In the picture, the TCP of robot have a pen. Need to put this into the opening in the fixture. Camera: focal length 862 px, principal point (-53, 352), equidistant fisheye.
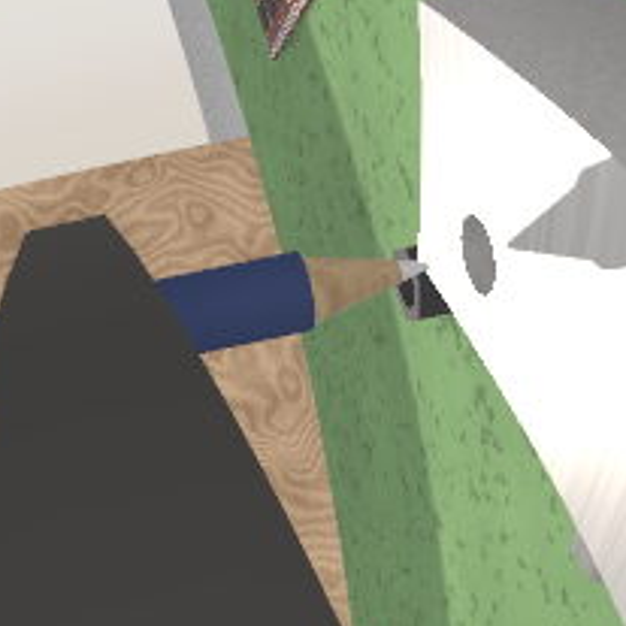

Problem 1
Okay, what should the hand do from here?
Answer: It's lined up and straight, so guide it straight in.

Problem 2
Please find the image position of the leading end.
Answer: (427, 265)

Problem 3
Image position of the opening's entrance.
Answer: (477, 255)

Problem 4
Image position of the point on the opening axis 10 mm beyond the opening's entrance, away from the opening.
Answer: (406, 269)

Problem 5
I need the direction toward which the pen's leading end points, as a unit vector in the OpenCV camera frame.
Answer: [0.96, -0.20, -0.20]

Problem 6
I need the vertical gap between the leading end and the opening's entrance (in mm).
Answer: 7 mm

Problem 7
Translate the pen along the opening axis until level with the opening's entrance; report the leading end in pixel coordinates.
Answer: (477, 254)

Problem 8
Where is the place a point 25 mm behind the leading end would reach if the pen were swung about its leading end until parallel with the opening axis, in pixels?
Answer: (235, 305)

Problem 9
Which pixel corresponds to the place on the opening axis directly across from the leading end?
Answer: (427, 265)

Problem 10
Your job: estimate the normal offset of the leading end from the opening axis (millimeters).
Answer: 0 mm

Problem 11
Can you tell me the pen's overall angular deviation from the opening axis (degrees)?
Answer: 0°
